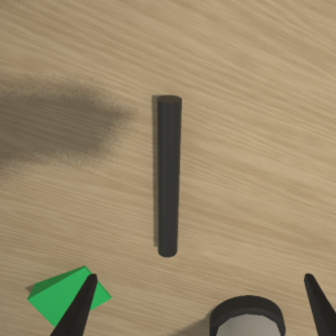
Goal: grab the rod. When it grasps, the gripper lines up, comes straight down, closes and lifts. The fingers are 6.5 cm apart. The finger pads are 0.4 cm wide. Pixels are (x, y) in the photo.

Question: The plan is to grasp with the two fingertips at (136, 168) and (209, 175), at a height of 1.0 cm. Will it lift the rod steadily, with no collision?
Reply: Yes
